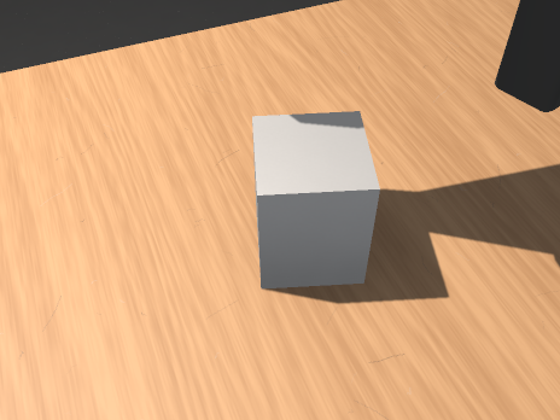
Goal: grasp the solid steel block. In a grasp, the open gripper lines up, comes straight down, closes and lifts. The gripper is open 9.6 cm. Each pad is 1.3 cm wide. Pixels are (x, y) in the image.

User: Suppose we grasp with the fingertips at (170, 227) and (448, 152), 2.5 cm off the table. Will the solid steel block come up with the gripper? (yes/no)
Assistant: yes
